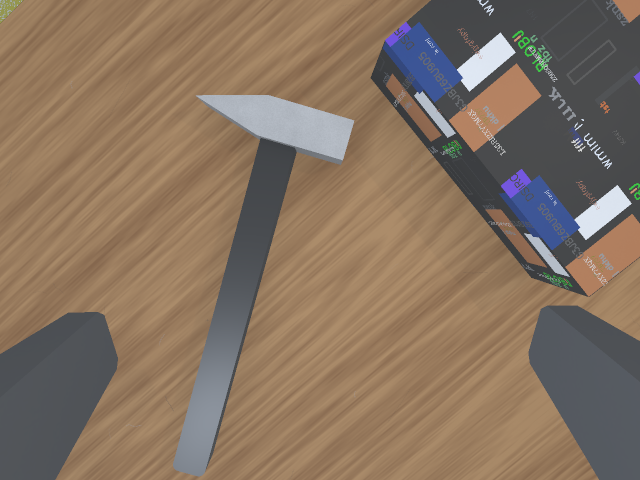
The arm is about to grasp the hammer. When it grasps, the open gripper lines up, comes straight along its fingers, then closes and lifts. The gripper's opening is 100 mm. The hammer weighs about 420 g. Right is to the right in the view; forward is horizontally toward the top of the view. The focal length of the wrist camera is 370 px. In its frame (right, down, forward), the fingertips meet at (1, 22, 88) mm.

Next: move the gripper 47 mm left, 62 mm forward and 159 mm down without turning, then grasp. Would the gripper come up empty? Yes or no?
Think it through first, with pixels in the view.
Open fingertips: (171, 158) and (326, 156)
Their height above the table: 11 mm
Way in: a finger hits the hammer at (334, 157).
Answer: Yes

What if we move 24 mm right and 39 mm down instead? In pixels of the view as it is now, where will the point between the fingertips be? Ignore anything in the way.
(390, 295)

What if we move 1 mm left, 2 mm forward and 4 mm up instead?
(317, 330)
